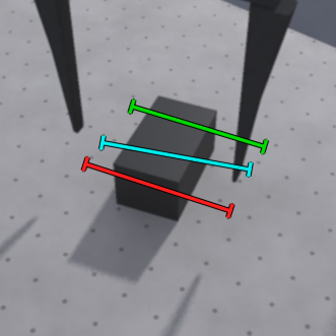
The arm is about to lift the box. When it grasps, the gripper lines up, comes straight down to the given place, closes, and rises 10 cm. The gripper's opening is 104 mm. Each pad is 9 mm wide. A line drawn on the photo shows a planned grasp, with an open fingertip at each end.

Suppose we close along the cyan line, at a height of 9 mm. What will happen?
It's held firmly, and lifts cleanly.
